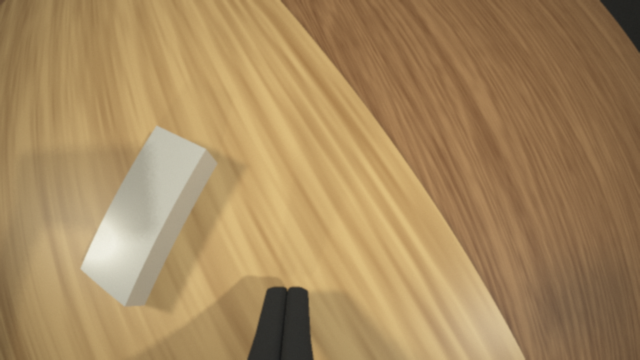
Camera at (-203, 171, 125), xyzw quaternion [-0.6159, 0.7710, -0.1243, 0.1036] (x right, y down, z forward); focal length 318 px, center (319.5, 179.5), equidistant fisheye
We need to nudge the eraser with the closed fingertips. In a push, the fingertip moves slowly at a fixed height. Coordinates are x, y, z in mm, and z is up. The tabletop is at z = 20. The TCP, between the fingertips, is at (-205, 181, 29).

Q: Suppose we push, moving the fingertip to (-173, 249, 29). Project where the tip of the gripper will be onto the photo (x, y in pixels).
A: (95, 234)

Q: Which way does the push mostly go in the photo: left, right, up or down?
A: left

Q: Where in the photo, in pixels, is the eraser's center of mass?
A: (146, 215)

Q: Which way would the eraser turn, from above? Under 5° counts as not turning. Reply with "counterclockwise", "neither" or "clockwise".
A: clockwise
